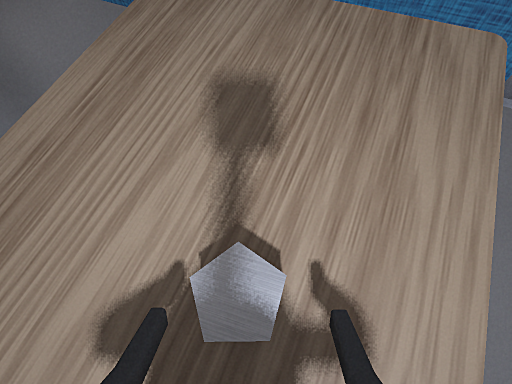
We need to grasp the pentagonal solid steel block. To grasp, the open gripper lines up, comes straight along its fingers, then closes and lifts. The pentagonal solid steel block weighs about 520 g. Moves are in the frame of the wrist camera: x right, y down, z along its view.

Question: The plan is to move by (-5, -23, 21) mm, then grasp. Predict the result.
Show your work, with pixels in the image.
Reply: Open fingertips: (170, 259) and (311, 260)
Their height above the table: 39 mm
Way in: clear.
Between the pads: nothing. They close 1 mm to the side of it.
Answer: The fingers miss it, and close on air.

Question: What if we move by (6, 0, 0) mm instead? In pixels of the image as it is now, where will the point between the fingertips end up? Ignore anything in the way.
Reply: (260, 318)

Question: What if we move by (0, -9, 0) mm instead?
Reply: (247, 300)

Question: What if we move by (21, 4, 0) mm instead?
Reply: (290, 326)

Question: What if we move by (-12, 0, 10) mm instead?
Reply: (225, 309)
